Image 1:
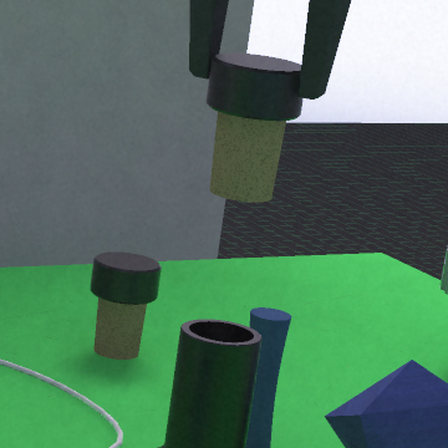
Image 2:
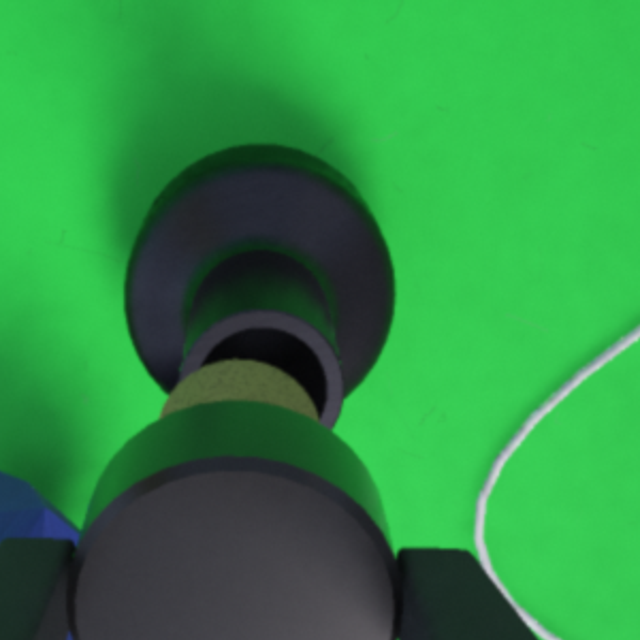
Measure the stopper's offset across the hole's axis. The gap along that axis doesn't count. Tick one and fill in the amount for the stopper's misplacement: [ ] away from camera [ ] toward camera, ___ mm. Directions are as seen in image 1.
Toward camera, 12.4 mm
